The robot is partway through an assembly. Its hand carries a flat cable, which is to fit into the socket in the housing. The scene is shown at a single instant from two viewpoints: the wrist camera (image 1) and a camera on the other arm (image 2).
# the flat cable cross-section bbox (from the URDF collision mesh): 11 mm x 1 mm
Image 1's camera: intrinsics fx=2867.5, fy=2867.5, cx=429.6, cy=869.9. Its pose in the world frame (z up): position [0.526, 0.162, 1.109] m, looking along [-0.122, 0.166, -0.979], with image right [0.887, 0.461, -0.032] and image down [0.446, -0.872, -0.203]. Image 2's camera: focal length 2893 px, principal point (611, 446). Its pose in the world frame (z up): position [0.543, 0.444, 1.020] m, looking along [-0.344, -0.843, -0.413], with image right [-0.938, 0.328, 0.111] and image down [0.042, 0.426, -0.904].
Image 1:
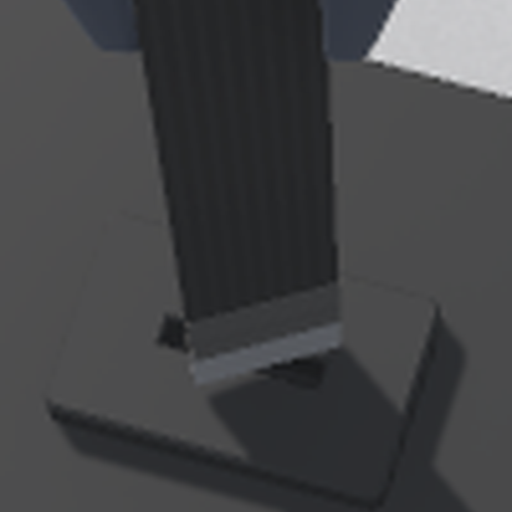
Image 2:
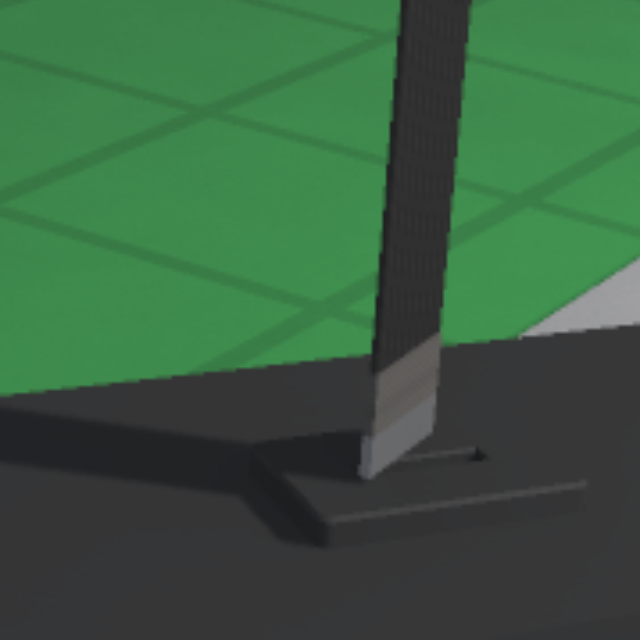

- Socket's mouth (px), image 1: (241, 352)
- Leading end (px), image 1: (267, 359)
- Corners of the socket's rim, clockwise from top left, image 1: (168, 317), (324, 360), (315, 386), (159, 343)
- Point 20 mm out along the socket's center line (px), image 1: (213, 237)
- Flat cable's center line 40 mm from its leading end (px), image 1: (238, 78)
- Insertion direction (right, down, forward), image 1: [0.03, 0.20, 0.98]
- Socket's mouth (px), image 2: (419, 461)
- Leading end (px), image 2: (396, 453)
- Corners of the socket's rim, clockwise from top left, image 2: (352, 464), (475, 448), (485, 458), (362, 474)
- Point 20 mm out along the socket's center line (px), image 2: (439, 250)
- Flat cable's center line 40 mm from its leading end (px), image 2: (434, 23)
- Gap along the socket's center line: 1 mm
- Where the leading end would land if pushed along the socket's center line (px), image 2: (395, 462)
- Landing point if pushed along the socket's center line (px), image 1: (268, 364)

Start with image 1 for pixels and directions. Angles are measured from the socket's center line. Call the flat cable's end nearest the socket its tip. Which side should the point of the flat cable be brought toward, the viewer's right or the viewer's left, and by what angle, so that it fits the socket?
The viewer's right, 3°

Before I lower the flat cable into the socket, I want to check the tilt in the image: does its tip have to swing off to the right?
Yes

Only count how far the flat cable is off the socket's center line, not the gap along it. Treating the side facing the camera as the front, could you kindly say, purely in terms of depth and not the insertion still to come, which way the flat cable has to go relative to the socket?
Toward the back

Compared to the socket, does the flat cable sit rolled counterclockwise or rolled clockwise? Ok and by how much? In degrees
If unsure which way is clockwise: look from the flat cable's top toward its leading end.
Counterclockwise, 34°

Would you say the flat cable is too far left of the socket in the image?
No

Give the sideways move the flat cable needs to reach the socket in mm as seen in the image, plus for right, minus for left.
-2 mm

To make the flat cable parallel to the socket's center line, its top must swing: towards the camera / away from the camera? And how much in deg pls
Towards, 2°

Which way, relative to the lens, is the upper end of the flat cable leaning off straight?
Away from the lens
